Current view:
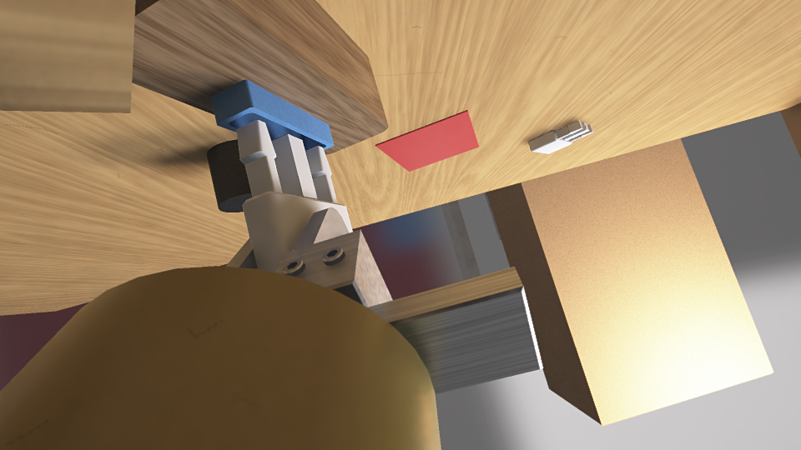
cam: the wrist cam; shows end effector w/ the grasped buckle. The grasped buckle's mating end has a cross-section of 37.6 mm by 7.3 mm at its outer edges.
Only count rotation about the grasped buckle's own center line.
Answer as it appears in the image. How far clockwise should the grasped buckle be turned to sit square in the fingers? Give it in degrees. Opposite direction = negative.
+10

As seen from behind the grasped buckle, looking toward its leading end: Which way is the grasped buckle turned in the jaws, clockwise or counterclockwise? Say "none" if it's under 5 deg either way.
counterclockwise

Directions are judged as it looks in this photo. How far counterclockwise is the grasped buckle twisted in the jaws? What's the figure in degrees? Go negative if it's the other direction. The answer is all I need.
+10

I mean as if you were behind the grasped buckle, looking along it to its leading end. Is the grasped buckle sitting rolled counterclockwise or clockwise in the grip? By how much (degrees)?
10 deg counterclockwise
